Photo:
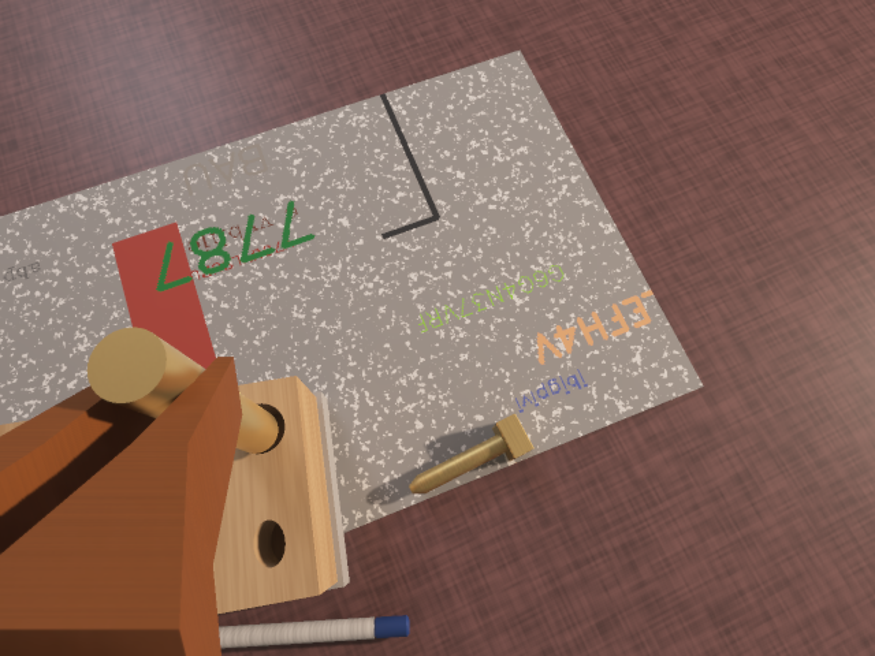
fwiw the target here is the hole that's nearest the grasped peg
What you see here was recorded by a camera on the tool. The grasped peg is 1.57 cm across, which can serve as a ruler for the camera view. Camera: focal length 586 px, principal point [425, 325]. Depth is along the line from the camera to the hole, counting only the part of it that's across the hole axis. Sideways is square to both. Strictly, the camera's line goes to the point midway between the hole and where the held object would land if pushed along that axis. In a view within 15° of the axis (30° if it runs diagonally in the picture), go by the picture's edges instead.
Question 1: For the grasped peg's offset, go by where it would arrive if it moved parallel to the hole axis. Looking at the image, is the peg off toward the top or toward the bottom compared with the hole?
It's off toward the bottom of the image.
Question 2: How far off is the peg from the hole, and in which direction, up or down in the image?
1.4 mm down
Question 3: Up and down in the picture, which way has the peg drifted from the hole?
Down
